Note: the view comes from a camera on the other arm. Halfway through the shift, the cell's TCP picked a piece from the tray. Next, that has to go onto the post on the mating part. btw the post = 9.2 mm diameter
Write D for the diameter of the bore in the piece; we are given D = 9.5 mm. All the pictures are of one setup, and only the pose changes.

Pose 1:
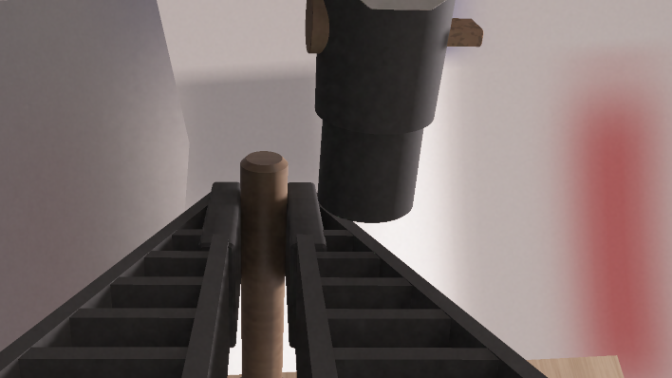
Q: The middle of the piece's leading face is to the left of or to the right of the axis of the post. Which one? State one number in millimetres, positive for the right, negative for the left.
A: 18

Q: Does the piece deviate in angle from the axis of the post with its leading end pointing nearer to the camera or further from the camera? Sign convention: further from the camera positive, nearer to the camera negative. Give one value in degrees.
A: 2

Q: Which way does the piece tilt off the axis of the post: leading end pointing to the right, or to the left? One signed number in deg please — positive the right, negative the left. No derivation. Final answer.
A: -1

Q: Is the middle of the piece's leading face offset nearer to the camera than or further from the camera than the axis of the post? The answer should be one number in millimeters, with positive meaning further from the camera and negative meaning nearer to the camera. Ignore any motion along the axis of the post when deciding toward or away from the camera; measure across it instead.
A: -29
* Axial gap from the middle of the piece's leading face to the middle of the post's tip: 6 mm

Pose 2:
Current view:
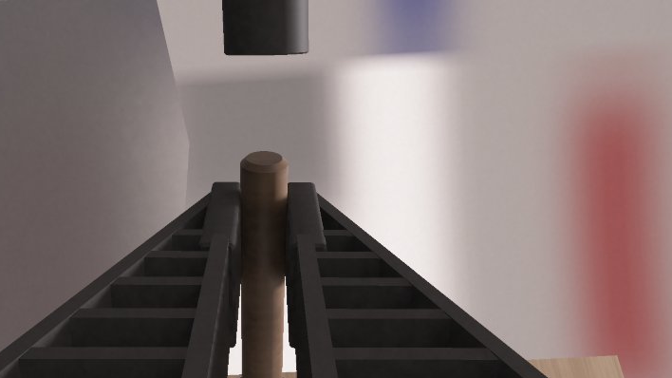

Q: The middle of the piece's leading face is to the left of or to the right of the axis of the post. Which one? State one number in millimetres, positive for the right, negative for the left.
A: 0

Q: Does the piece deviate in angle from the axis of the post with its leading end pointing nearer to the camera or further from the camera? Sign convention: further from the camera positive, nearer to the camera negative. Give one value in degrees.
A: -13

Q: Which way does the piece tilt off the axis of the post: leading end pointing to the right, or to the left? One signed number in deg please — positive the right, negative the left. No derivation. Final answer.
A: 2

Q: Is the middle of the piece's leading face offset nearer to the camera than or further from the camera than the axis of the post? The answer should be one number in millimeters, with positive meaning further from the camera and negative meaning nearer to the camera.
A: -3
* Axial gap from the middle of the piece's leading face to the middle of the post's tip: 21 mm

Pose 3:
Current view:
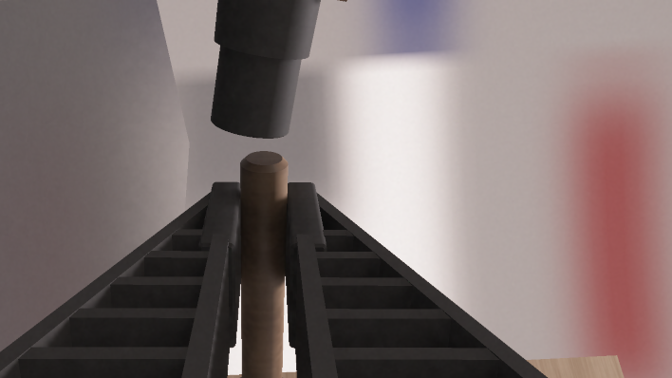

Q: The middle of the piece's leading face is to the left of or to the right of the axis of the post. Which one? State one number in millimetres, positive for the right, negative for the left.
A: -3

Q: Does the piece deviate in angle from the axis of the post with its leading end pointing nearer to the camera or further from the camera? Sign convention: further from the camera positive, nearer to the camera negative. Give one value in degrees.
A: -5

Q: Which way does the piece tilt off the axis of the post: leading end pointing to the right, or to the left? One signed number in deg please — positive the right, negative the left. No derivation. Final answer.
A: -8

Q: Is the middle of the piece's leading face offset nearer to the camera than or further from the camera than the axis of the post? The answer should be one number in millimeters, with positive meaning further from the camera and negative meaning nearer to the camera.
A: 0
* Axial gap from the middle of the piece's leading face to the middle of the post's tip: 6 mm

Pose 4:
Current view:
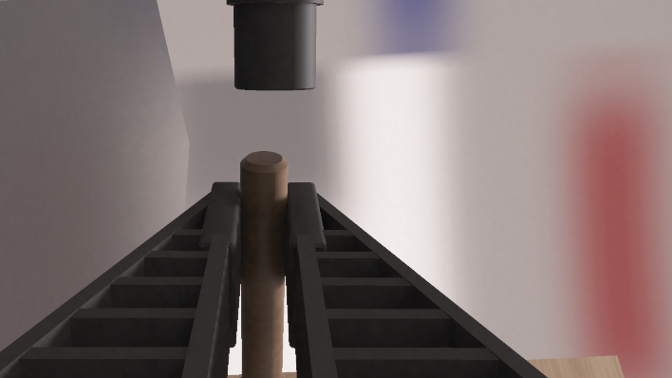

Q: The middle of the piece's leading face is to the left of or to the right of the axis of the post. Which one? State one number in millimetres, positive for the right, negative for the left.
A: 2

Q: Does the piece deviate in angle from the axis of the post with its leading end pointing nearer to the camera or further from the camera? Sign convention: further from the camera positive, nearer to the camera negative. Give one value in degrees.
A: -15

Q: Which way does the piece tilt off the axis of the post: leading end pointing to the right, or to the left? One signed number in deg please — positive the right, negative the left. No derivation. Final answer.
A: 1

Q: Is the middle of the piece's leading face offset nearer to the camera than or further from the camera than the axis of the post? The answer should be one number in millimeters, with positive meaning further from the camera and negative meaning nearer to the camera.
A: 0
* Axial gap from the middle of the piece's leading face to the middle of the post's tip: 14 mm

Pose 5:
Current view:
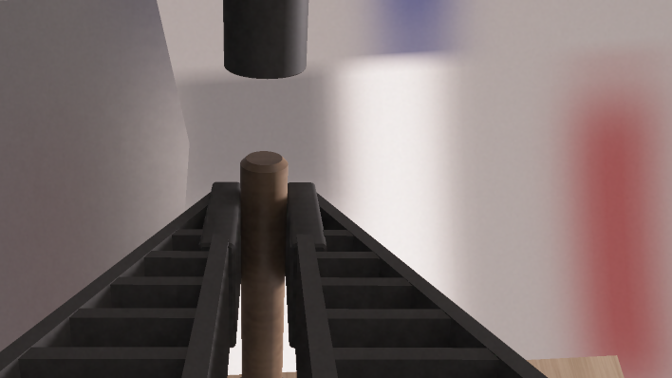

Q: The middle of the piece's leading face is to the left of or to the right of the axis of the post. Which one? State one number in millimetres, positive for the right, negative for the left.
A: 0

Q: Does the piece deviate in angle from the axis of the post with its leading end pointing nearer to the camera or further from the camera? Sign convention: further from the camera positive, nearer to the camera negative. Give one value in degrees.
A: 0

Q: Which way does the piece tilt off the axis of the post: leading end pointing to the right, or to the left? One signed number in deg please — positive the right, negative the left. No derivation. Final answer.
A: 0

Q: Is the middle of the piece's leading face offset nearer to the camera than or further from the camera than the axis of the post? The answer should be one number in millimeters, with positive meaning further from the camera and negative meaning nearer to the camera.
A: 0
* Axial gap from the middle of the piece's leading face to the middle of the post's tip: 18 mm

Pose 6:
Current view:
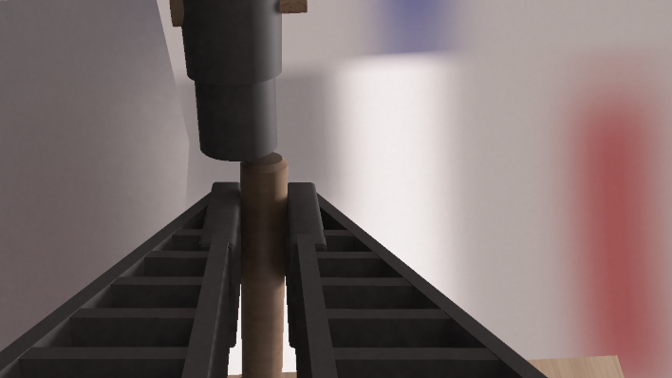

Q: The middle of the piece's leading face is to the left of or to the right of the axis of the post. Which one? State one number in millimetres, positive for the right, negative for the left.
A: -5

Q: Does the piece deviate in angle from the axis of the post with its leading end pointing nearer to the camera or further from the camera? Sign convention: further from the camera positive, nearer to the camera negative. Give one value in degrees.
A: -1

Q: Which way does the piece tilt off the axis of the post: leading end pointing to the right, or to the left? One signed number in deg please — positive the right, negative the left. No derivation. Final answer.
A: 3

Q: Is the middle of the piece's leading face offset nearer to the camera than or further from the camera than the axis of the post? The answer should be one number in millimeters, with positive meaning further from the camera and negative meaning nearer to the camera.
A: 1
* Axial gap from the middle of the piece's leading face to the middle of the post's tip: 2 mm

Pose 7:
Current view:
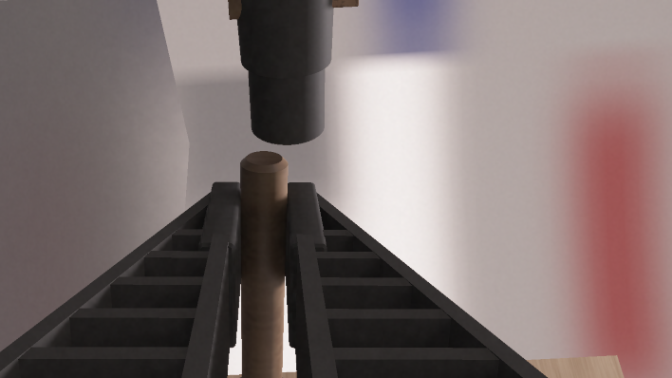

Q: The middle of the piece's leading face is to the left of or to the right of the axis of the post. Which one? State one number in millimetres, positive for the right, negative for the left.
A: 5

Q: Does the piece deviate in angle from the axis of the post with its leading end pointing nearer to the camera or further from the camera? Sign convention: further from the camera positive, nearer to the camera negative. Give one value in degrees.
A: 7

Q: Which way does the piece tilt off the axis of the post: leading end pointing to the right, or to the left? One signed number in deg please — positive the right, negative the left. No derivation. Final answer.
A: 3

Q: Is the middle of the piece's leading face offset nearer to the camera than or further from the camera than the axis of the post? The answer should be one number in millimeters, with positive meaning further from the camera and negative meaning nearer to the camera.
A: 11
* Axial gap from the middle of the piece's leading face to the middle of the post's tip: 2 mm

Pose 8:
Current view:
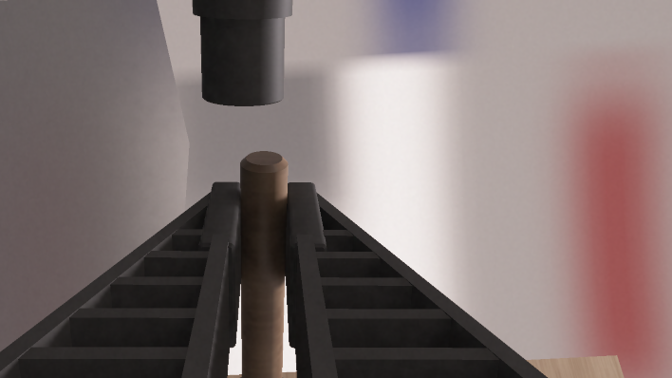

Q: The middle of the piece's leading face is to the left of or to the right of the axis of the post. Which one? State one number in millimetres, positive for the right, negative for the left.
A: -4

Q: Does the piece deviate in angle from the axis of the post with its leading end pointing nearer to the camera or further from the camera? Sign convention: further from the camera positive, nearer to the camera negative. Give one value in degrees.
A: -7

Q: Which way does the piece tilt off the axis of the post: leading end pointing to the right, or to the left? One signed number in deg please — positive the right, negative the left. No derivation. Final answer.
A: 0

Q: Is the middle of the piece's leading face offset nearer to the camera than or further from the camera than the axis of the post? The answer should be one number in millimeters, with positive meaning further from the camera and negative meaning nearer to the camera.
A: -2
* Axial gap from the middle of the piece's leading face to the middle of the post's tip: 12 mm
